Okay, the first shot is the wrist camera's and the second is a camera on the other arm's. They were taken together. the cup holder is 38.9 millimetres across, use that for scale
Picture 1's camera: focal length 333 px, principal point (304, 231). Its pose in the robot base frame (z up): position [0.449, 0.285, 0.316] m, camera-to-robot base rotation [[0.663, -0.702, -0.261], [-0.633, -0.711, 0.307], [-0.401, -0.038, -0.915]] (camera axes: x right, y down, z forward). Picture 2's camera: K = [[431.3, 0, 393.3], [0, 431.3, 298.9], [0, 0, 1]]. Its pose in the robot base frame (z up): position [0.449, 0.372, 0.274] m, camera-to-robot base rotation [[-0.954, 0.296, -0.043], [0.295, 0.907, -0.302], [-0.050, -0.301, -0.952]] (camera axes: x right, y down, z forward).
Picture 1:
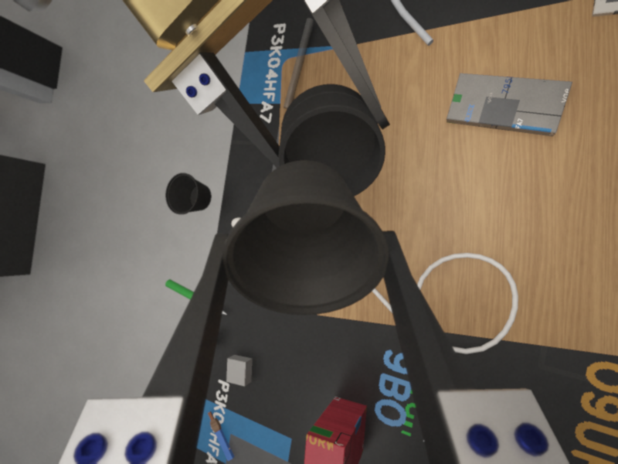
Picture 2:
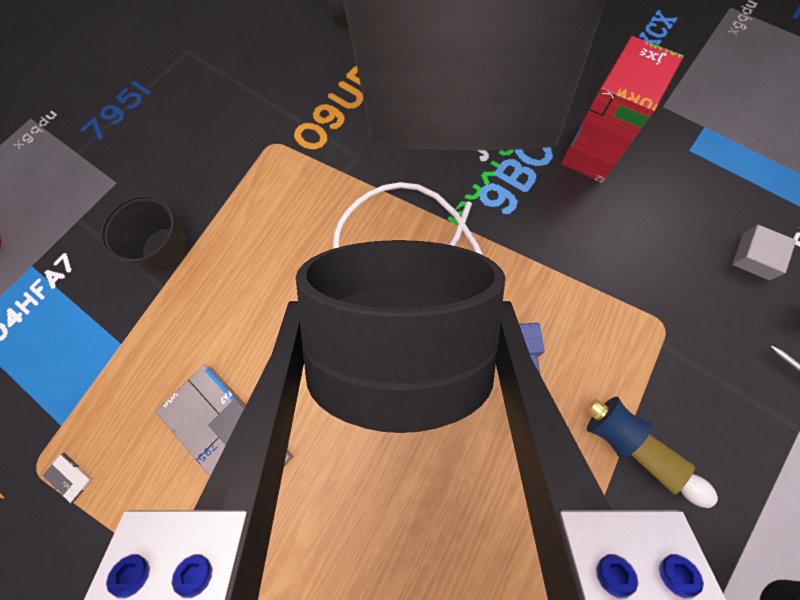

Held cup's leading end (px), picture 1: (303, 200)
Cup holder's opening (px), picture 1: (331, 159)
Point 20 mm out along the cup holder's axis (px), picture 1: (336, 186)
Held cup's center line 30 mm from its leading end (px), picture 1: (305, 262)
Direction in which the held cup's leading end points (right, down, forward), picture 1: [-0.02, -0.66, 0.75]
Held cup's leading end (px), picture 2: (462, 142)
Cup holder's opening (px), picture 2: (400, 268)
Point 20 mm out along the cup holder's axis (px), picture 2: (400, 170)
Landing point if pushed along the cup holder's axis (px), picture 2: (454, 277)
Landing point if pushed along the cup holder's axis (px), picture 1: (303, 164)

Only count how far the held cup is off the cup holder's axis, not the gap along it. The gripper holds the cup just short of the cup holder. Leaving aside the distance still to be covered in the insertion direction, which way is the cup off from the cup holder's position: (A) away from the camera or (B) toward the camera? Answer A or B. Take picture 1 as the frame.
A

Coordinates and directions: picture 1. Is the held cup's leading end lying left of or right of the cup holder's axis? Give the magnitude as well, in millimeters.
Left, 11.7 mm

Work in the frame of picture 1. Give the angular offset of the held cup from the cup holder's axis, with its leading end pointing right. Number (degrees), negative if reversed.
0
